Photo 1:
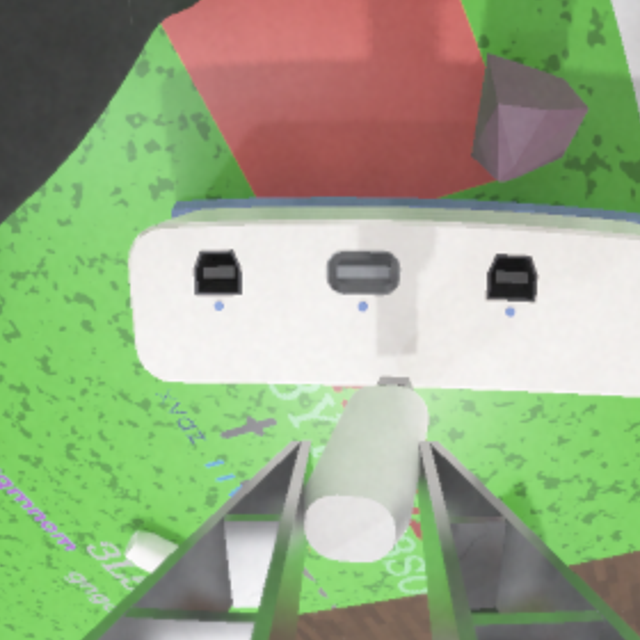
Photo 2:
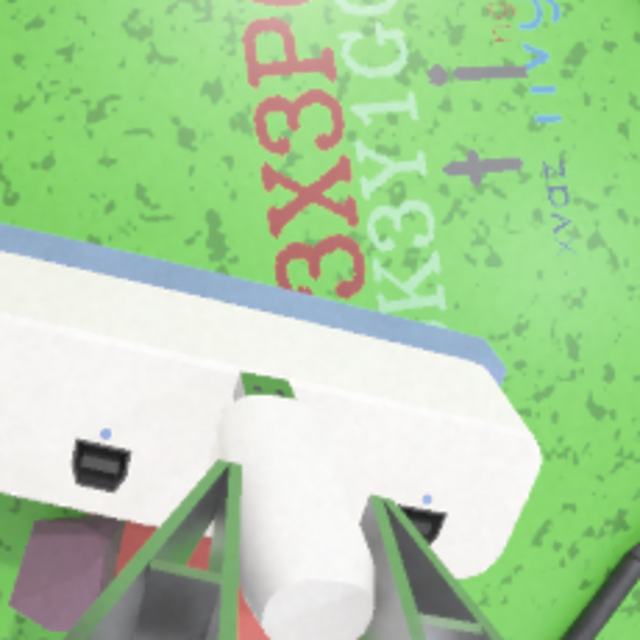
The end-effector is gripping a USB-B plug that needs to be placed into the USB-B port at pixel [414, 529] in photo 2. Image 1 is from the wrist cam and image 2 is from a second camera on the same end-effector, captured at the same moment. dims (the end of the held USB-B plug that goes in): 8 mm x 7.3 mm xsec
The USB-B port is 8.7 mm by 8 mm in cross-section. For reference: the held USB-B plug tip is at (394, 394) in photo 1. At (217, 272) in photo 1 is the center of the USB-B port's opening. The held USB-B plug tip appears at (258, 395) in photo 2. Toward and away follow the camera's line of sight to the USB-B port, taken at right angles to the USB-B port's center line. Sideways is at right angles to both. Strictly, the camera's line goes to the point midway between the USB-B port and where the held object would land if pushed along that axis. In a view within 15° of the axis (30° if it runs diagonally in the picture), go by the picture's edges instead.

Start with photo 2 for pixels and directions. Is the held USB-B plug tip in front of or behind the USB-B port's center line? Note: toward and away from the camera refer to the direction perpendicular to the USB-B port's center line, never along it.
in front

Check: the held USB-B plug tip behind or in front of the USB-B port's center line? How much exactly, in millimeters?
in front, 37 mm

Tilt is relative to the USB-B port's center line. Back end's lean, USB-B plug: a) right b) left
a

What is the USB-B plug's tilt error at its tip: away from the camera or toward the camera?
The tip is off by 3° toward the camera.
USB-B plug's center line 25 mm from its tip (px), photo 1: (377, 445)
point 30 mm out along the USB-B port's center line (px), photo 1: (168, 307)
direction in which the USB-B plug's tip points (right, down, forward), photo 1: [0.15, -0.42, 0.90]
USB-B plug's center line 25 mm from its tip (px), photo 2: (281, 480)
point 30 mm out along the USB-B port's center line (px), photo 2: (452, 635)
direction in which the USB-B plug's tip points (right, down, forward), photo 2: [-0.17, -0.41, 0.89]
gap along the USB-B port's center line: 6 mm
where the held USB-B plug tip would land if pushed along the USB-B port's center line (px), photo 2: (256, 378)
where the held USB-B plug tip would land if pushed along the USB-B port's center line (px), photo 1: (395, 383)
